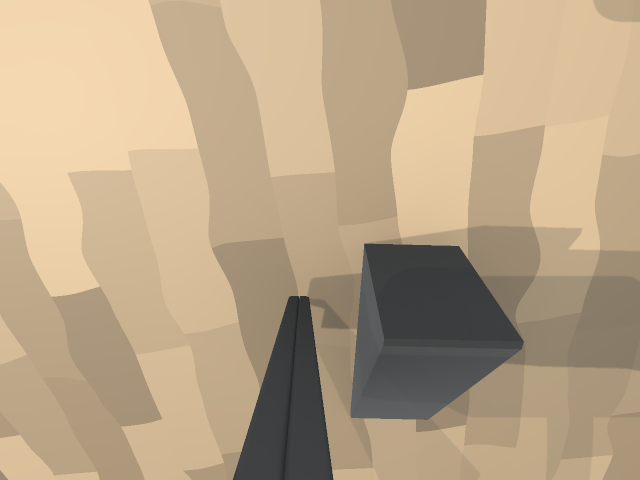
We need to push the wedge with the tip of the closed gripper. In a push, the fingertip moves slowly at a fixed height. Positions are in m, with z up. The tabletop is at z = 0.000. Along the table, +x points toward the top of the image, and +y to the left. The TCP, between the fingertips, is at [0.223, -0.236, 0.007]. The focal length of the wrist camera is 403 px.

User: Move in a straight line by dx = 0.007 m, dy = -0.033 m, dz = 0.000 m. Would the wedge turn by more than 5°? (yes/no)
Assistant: yes
